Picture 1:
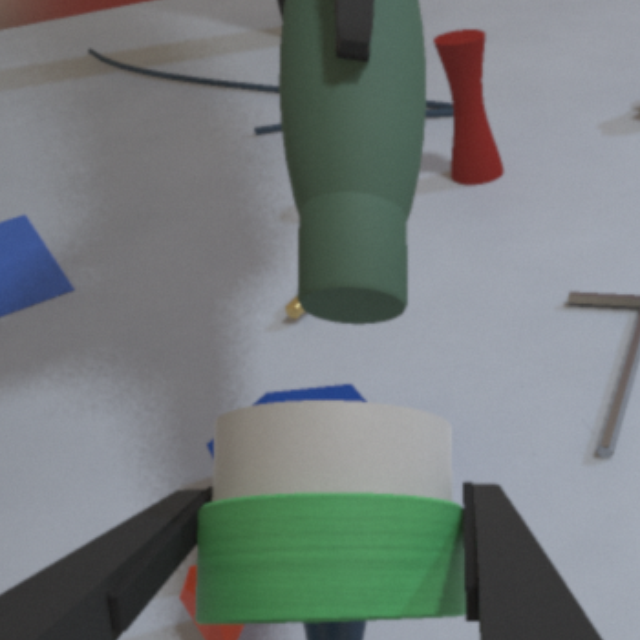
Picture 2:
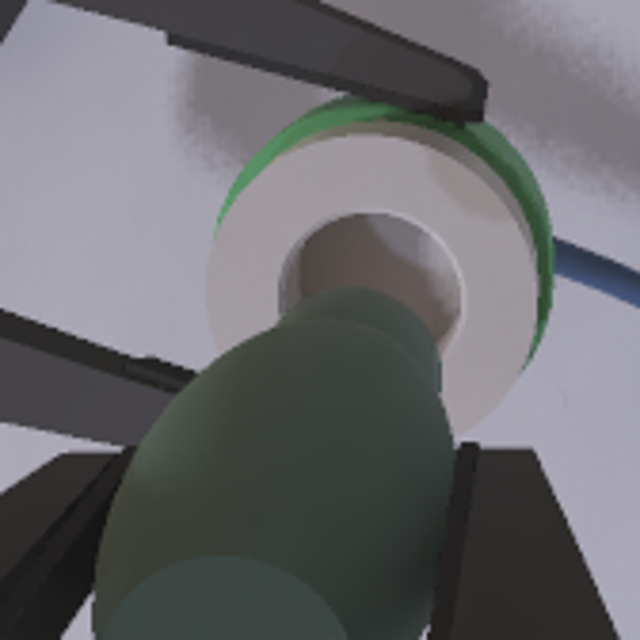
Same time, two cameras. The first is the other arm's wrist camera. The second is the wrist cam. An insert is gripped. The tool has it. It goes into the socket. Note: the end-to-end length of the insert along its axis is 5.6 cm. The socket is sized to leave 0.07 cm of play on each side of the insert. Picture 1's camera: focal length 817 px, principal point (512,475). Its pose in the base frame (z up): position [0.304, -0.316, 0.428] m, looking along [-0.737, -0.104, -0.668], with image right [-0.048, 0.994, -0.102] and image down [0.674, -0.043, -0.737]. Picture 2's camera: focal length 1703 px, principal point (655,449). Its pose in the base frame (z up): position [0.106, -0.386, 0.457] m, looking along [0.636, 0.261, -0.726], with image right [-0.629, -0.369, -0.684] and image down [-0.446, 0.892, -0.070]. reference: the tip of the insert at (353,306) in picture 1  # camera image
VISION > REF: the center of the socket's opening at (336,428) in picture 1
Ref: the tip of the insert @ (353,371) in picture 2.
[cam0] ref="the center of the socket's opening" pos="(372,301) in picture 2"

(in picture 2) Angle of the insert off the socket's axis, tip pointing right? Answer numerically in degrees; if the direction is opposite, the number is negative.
0
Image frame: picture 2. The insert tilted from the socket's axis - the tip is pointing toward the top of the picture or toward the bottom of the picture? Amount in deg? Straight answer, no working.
0°
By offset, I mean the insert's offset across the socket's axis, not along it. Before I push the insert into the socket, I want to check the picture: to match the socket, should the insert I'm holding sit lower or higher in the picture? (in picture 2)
higher
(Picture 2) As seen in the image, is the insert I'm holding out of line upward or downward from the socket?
downward
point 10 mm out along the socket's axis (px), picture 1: (336,352)
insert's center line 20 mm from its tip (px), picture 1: (353,165)
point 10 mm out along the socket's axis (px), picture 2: (360,327)
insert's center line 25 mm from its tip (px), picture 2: (312,469)
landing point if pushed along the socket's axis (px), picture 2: (373,323)
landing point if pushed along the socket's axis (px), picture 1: (353,429)
